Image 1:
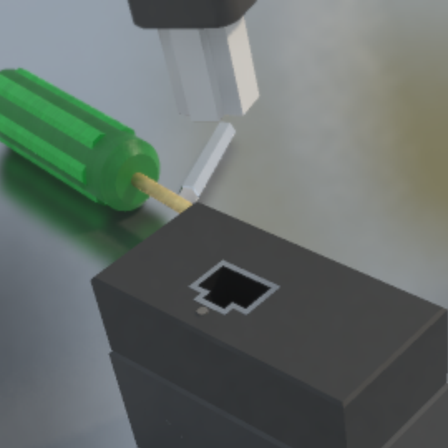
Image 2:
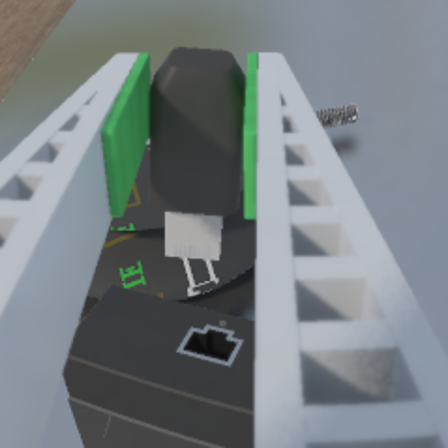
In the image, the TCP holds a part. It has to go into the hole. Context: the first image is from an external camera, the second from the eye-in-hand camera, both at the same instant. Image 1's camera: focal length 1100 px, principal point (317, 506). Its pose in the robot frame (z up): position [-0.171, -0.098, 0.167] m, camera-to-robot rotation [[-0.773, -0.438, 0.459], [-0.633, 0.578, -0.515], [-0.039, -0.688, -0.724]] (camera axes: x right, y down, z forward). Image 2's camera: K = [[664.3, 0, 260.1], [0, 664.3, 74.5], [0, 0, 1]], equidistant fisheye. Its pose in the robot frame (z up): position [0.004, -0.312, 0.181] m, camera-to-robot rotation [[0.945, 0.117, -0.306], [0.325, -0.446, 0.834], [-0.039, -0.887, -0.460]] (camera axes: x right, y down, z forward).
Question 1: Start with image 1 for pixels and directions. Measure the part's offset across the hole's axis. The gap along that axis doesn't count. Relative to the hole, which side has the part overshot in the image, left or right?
Right
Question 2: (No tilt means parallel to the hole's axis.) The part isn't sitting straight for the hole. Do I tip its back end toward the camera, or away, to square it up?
Toward
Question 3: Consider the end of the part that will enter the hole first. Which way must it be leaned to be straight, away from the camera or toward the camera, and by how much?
Away from the camera, 6°
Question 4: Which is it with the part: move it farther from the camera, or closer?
Move it closer to the camera, 2.1 mm.
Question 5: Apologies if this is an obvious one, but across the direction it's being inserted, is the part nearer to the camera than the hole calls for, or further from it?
further
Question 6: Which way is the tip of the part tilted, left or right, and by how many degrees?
Right, 3 degrees
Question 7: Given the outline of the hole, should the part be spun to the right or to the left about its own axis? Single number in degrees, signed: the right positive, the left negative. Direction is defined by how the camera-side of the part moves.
-19
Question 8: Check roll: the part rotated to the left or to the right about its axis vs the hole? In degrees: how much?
Right, 19°
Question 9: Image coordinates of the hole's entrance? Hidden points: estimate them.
(234, 286)
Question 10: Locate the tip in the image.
(219, 106)
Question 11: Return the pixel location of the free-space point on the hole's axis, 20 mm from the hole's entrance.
(217, 193)
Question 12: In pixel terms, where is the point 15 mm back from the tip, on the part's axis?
(198, 12)
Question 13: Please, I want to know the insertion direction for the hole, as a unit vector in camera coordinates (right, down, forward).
[0.08, 0.65, 0.76]
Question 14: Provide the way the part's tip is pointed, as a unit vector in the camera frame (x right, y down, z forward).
[0.15, 0.71, 0.69]
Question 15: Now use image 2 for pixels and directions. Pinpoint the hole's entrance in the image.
(210, 346)
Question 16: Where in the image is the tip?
(193, 248)
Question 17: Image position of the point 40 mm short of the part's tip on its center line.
(199, 87)
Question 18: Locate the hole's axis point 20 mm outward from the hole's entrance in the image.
(204, 288)
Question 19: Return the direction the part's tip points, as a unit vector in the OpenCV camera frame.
[-0.08, 0.89, 0.46]
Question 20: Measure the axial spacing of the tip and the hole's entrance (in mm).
34.4 mm
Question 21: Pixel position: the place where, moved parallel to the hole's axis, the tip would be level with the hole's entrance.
(203, 355)
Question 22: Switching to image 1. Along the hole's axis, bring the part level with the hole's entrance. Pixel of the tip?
(247, 277)
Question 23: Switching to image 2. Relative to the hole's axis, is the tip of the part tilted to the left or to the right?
Left
